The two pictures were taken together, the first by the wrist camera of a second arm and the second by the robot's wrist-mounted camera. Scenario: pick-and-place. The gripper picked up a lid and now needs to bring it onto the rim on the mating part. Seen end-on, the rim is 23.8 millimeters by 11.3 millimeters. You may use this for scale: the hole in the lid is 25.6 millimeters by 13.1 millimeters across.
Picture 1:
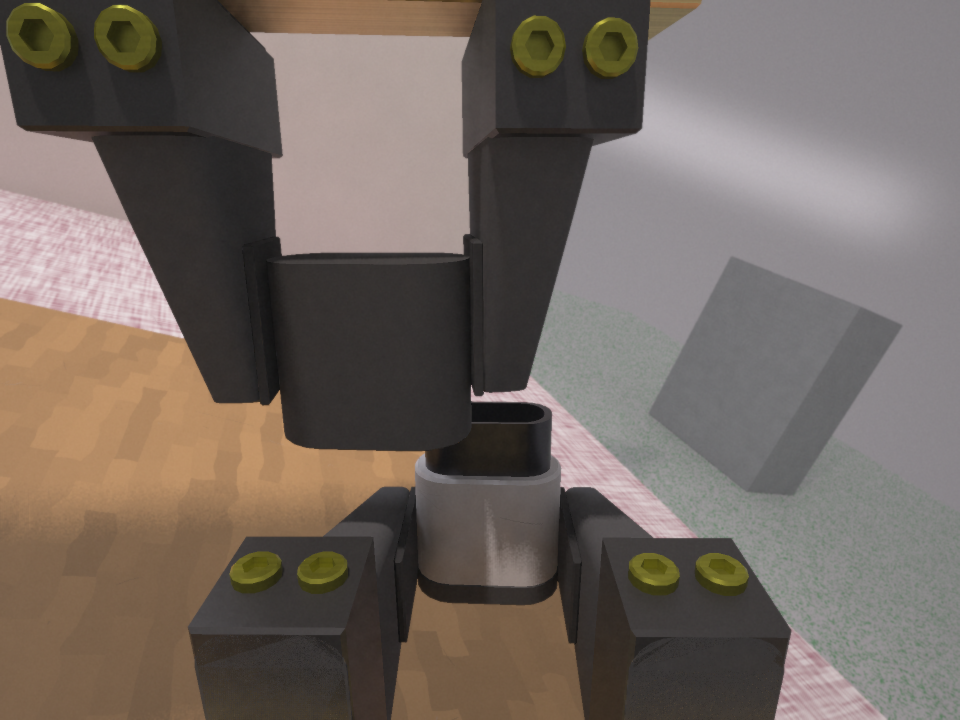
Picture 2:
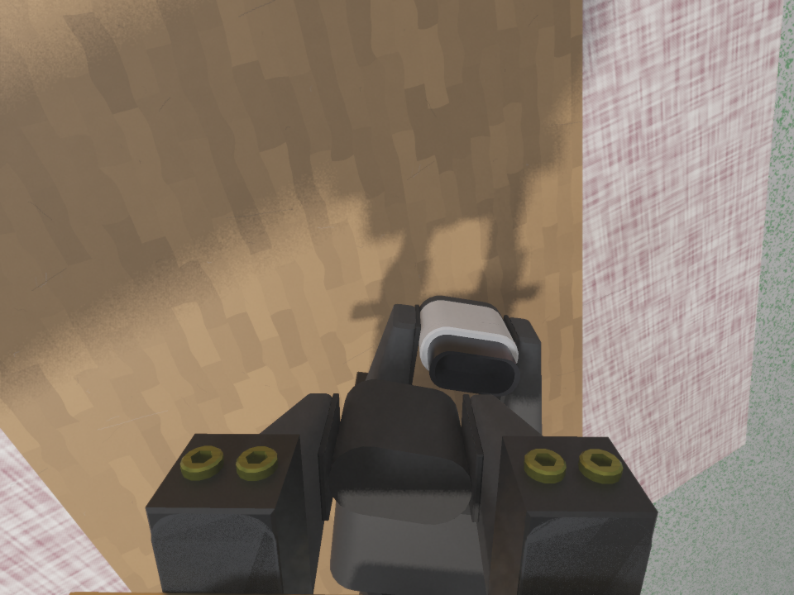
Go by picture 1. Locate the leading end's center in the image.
(379, 428)
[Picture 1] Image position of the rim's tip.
(487, 411)
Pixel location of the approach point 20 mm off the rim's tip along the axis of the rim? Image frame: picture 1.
(488, 305)
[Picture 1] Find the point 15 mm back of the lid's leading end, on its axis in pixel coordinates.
(374, 339)
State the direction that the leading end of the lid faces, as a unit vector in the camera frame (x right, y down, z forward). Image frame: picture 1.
[0.01, 0.96, 0.27]
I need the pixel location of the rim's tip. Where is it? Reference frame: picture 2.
(474, 374)
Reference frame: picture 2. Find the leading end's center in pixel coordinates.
(400, 412)
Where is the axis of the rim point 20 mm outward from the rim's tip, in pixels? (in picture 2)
(487, 418)
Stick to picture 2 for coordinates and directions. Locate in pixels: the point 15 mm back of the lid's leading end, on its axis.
(400, 448)
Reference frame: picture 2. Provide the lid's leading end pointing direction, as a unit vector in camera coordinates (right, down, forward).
[0.01, -0.34, 0.94]
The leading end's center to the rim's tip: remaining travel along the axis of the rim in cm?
0.20 cm
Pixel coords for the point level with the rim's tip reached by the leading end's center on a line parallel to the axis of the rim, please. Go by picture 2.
(400, 408)
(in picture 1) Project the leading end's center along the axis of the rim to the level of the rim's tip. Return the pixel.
(379, 439)
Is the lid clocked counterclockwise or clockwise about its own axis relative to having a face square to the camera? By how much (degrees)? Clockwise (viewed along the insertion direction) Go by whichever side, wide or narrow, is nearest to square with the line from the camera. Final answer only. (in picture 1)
Clockwise, 15 deg
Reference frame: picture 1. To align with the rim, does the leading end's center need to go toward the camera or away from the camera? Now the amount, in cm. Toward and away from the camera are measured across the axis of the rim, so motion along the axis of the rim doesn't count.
Away, 1.10 cm
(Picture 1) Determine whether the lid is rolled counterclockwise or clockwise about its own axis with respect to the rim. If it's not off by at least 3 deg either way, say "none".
none
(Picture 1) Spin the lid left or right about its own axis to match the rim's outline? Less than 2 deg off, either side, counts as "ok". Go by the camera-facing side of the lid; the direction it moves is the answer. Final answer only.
ok
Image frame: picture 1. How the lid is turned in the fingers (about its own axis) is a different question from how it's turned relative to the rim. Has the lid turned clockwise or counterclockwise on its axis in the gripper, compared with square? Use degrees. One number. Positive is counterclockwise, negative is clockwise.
-11
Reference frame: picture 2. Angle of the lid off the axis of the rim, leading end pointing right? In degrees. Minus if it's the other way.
0
